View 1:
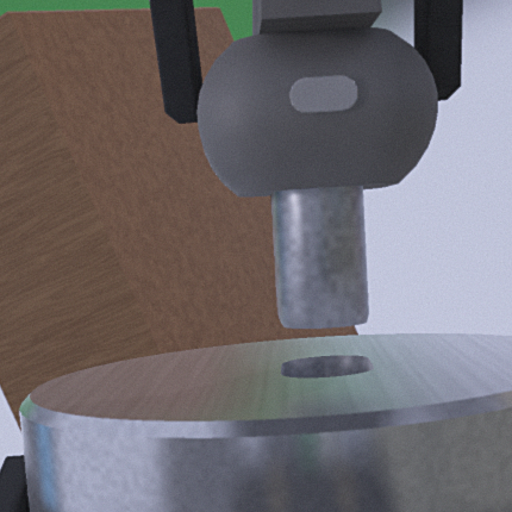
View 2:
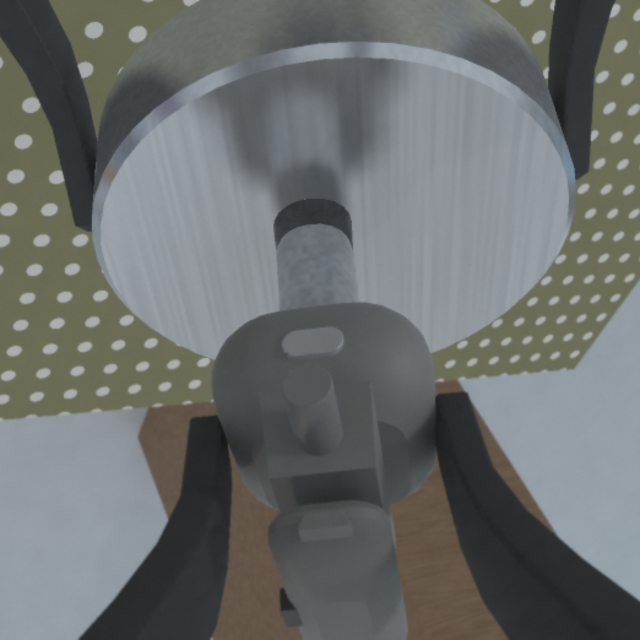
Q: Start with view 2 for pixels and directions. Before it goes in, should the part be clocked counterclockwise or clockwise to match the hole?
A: clockwise
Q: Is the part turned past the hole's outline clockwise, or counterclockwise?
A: counterclockwise
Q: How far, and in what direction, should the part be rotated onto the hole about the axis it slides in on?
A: 4 degrees clockwise
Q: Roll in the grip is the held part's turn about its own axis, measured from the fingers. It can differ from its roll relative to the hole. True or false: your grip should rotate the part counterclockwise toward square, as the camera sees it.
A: False
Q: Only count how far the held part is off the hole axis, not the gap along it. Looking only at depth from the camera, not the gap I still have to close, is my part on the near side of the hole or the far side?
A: It's on the near side.
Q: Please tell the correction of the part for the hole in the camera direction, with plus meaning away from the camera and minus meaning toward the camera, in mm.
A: +2 mm
